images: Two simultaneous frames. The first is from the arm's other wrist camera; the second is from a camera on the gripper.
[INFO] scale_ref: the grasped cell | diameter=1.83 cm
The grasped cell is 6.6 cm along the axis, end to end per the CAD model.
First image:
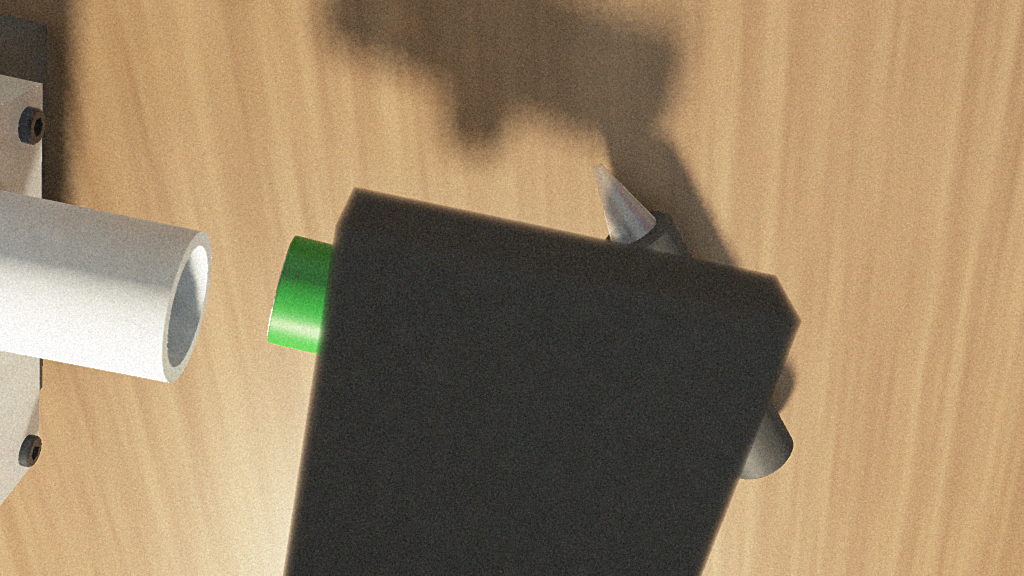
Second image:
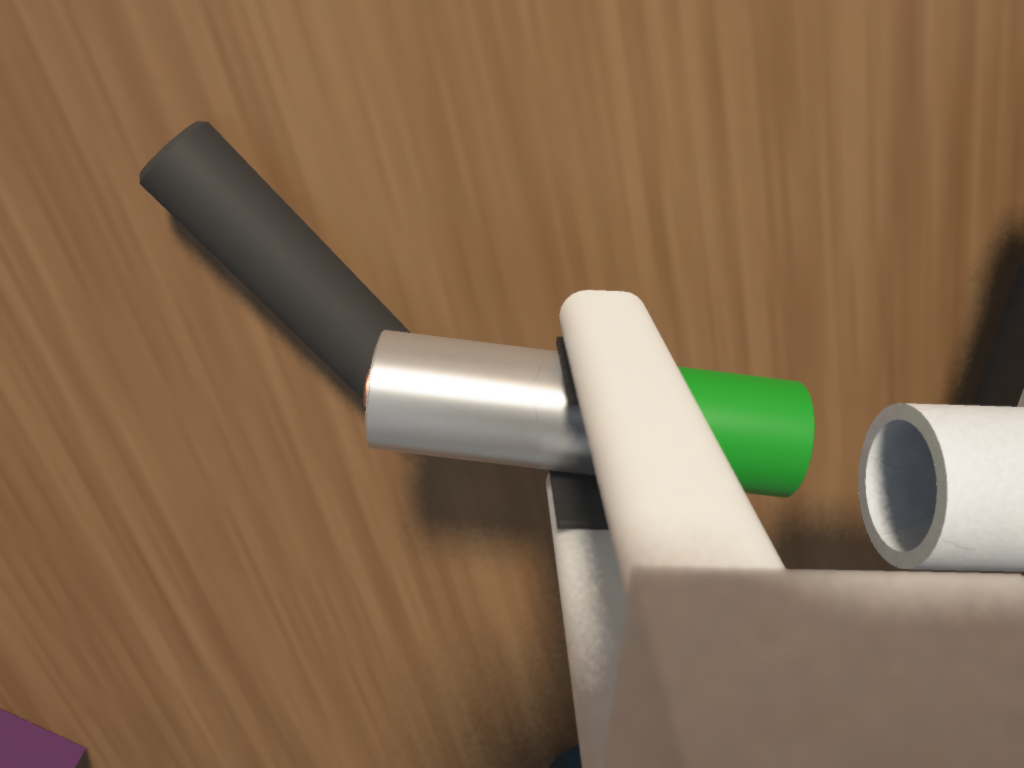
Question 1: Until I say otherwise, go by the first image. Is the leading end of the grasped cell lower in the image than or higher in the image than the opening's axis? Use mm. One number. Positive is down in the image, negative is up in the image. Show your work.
Tip at [280, 288], opening at [188, 306]
Gap along the axis ≈ 11.3 mm
Pushed straight in, it lands at [211, 274]
Its miss has a component of 36.1 px up in the image
Scale that way ≈ 6.34 px/mm
Offset = 36.1 / 6.34 = 5.7 mm
Answer: -5.7

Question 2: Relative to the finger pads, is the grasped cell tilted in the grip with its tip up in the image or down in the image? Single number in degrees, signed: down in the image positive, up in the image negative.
-4

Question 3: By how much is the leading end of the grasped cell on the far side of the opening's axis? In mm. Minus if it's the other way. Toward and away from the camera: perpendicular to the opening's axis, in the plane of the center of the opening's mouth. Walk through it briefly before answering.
The first image: tip at [280, 288], opening at [188, 306]
The second image: tip at [791, 439], opening at [898, 485]
Let g be the gap along the axis, d the offset away from the first image's camera, and s the offset downward in the first image
s ≈ -5.7 mm
In the first image it looks 13.5 mm out along the axis: 0.97 g + 0.23 d = 13.5
In the second image it looks -6.6 mm across the axis (down is positive): -0.87 d - 0.49 s = -6.6
Solving: g = 11.4 mm, d = 10.8 mm
Answer: 10.8

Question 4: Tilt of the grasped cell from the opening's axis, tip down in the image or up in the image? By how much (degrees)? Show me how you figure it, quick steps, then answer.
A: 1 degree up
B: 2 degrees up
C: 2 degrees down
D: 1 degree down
Tip at [280, 288]
10 mm back along its center line: [340, 302]
If it were straight, that would be at [340, 300]
The difference has a component of 2.3 px down in the image
At about 6.03 px/mm, that's 2.3 / 6.03 = 0.4 mm
Its tail end leans asin(0.4 / 10) = 2° that way, so its tip points up in the image
Answer: B

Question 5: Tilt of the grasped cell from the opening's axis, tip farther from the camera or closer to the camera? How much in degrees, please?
closer, 5 degrees

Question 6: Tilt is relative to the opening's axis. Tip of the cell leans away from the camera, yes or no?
No
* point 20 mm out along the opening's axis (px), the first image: [318, 332]
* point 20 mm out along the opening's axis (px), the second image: [760, 481]
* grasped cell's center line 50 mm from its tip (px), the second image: [472, 400]
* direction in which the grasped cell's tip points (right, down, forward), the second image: [0.99, 0.12, 0.03]
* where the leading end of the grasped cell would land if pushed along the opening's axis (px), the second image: [861, 441]

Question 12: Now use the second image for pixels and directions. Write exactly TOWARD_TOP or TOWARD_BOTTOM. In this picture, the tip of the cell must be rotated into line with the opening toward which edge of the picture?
TOWARD_TOP
